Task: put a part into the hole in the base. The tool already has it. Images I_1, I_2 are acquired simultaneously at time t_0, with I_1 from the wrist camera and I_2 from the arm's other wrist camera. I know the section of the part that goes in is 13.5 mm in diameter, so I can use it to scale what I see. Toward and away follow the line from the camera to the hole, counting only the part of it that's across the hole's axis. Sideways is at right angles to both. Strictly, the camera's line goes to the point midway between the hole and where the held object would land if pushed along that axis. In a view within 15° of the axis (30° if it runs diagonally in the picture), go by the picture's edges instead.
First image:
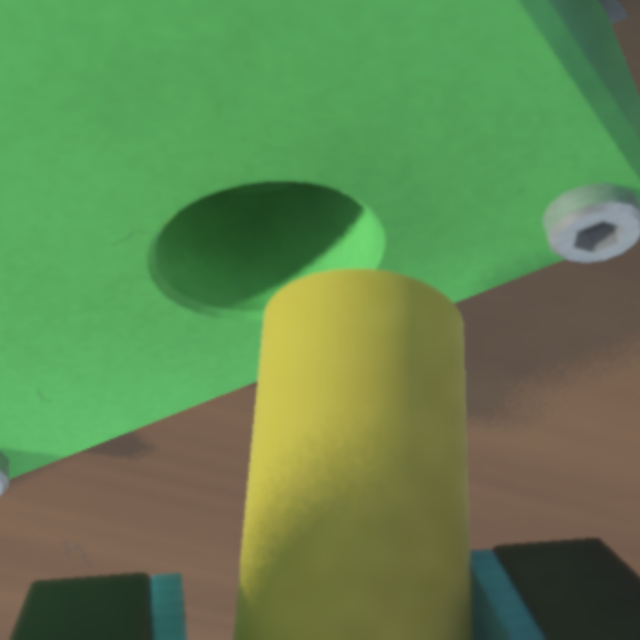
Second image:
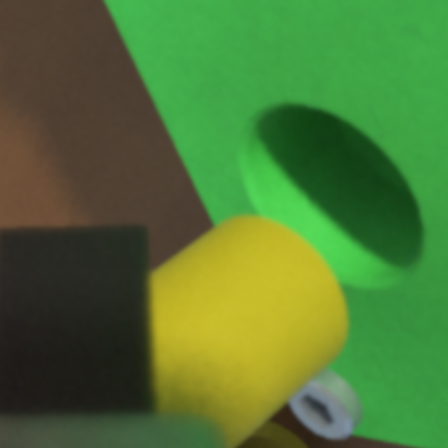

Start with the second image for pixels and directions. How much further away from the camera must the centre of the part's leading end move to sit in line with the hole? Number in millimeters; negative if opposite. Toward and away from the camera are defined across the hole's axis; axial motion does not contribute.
-5.5
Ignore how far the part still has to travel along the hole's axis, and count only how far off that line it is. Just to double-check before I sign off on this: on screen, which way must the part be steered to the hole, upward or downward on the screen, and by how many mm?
Upward, 2.3 mm
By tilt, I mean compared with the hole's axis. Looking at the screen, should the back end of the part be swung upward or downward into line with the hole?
downward
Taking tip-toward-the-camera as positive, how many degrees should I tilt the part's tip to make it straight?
9 degrees
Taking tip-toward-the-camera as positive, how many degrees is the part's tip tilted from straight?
-9 degrees
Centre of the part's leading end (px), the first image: (363, 326)
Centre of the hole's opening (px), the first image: (266, 255)
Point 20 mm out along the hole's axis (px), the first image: (298, 536)
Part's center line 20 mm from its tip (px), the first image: (352, 634)
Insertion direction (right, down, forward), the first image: [-0.10, -0.69, 0.72]
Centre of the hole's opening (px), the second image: (327, 198)
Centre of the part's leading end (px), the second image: (271, 295)
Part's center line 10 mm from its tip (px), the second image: (190, 360)
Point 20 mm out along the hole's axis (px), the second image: (156, 362)
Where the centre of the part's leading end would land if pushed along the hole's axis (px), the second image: (318, 249)
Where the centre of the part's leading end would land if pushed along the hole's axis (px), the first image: (350, 252)
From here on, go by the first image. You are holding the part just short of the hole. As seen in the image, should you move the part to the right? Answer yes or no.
No
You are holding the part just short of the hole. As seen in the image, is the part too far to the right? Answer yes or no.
Yes
